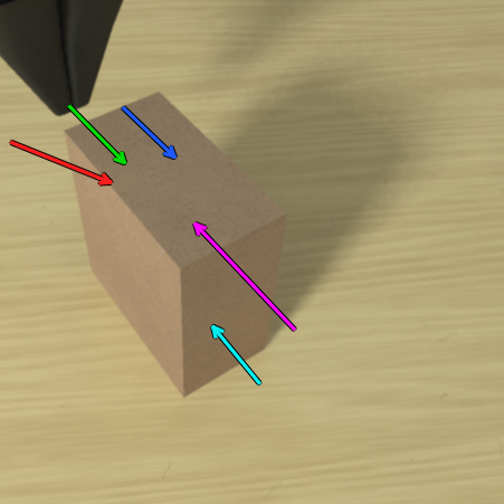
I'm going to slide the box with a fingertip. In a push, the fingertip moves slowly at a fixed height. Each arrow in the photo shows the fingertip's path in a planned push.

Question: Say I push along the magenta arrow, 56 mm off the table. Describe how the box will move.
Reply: It slides along with almost no turn.
